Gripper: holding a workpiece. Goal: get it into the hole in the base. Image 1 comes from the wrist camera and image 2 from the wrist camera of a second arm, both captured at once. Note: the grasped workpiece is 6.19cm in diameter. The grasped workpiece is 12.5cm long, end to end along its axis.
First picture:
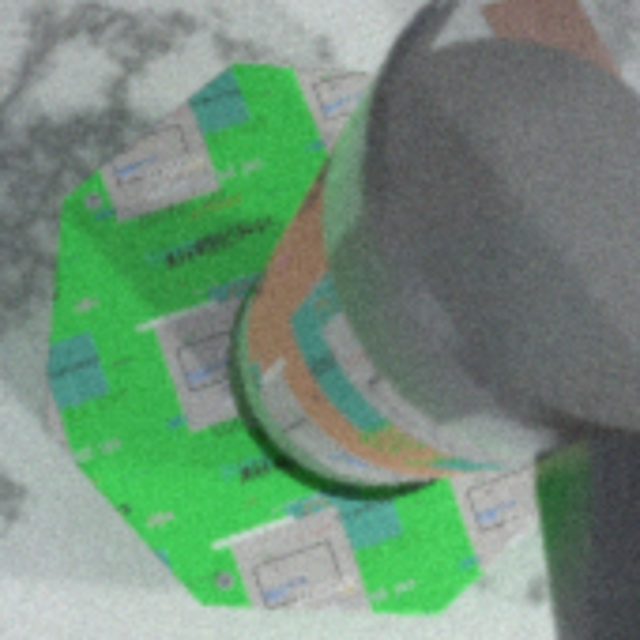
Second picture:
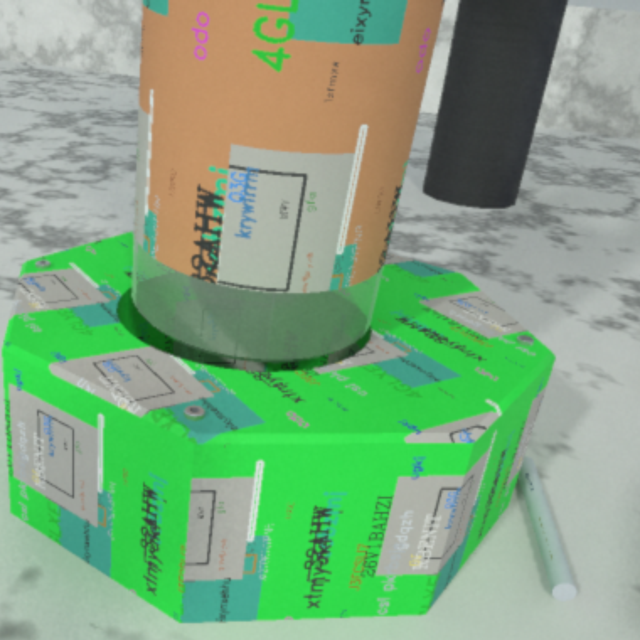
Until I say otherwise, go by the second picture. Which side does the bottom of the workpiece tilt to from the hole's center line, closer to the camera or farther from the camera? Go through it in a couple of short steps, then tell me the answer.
If it were straight, the workpiece would be seen about 68° from end-on
It's seen about 63° from end-on
Its back end leans 68 - 63 = 5° closer to the camera, so its bottom points farther from the camera
Answer: Farther

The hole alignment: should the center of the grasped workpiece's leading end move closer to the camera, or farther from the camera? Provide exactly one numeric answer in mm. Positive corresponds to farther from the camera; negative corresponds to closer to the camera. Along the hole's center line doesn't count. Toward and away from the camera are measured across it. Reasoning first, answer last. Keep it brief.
The second picture: bottom at [250, 303], hole at [243, 313]
The first picture: bottom at [368, 354], hole at [366, 362]
Let g be the gap along the axis, d the offset away from the second picture's camera, and s the offset to the right in the second picture
s ≈ 1.5 mm
In the second picture it looks 2.7 mm out along the axis: 0.92 g + 0.38 d = 2.7
In the first picture it looks -1.0 mm across the axis (right is positive): -0.88 d - 0.47 s = -1.0
Solving: g = 2.8 mm, d = 0.3 mm
Answer: -0.3

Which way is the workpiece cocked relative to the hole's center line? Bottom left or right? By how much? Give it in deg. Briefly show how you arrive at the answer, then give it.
Bottom at [250, 303]
50 mm back along its center line: [277, 105]
If it were straight, that would be at [273, 100]
The difference has a component of 4.3 px right
At about 4.42 px/mm, that's 4.3 / 4.42 = 1.0 mm
Its back end leans asin(1.0 / 50) = 1° that way, so its bottom points left
Answer: 1° left
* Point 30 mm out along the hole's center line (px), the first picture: [388, 339]
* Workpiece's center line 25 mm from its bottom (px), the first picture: [397, 334]
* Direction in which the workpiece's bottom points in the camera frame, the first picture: [-0.14, 0.03, 0.99]
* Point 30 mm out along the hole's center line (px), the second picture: [256, 199]
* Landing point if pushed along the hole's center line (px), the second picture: [249, 313]
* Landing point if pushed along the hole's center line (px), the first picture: [366, 356]
